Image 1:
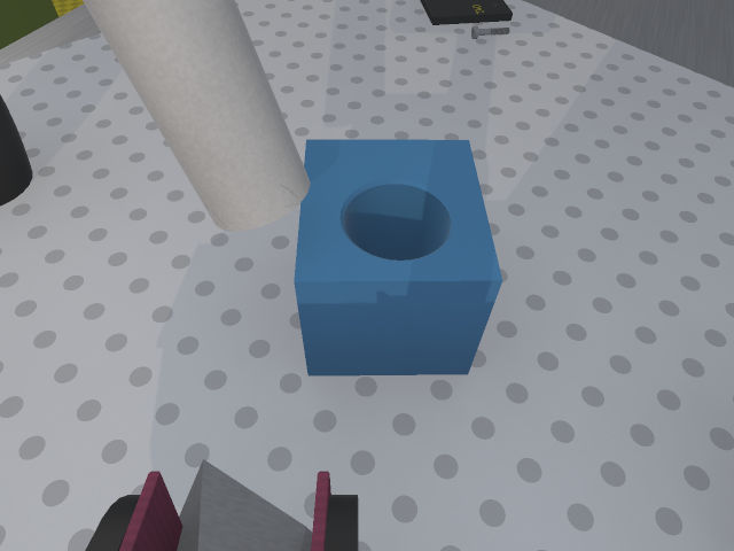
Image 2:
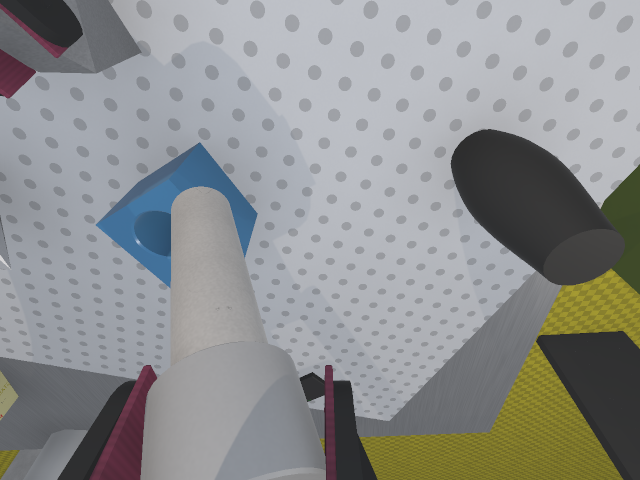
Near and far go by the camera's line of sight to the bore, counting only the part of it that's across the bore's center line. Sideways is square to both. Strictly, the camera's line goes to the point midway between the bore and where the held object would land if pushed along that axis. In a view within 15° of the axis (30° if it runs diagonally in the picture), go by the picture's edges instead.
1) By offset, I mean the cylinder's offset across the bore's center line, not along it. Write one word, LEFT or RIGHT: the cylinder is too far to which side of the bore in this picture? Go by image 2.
RIGHT
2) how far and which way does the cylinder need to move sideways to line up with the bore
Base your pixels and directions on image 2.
7.7 mm left
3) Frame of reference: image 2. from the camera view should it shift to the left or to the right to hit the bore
to the left
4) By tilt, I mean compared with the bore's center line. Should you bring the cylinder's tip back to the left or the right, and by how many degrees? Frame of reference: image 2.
The right, 16°
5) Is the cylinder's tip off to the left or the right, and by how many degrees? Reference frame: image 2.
The left, 16°
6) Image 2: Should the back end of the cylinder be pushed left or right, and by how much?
Left, 16°
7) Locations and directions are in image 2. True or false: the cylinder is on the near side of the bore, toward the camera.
True
